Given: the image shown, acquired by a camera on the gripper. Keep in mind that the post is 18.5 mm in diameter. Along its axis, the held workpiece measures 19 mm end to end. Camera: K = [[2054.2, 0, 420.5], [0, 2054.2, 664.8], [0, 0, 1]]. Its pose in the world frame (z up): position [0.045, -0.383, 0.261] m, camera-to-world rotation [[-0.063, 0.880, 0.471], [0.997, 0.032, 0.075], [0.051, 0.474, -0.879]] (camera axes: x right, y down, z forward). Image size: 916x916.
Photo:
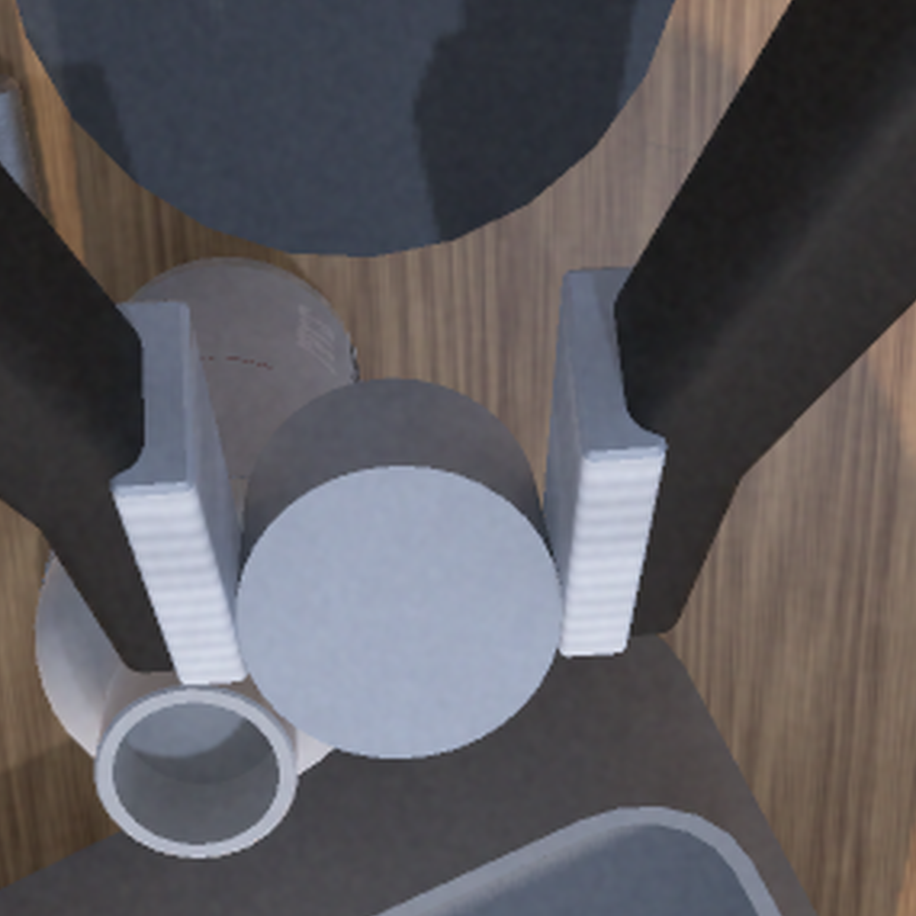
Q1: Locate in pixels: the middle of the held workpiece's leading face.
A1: [391, 516]

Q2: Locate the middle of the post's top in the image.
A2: [196, 775]

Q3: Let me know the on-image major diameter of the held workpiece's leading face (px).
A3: 295 px

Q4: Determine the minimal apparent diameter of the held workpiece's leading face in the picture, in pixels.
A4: 269 px

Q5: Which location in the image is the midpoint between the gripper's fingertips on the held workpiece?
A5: [397, 588]

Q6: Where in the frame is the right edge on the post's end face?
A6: [297, 775]

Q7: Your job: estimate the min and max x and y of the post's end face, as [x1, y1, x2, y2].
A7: [94, 686, 297, 859]

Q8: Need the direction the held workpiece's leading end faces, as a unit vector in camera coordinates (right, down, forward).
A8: [-0.04, -0.47, 0.88]

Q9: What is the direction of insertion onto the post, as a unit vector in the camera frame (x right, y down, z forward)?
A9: [-0.05, -0.47, 0.88]

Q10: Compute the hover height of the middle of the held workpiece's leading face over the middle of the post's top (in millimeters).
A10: 3.6 mm

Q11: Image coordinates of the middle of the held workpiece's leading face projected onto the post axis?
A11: [194, 796]

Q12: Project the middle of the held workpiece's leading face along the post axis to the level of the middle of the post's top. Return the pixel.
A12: [390, 499]

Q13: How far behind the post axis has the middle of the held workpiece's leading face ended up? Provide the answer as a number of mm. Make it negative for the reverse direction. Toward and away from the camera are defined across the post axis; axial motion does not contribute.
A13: -27.6

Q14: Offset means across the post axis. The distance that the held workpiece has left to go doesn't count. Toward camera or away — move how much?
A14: 27.6 mm away from the camera.

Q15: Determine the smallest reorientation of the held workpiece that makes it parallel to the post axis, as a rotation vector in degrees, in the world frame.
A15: [0, 0, 0]

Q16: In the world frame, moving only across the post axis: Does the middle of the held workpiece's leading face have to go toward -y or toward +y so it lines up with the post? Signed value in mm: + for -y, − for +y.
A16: 16.1

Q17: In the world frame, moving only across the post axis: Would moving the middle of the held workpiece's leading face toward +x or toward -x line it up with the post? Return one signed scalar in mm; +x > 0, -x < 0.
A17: 28.0

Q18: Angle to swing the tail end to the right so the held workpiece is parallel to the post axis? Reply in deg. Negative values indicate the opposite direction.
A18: 0

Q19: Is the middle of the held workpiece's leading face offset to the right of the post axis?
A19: Yes

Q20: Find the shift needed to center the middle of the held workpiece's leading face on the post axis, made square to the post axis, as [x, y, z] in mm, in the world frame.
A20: [28.0, -16.1, 0.0]
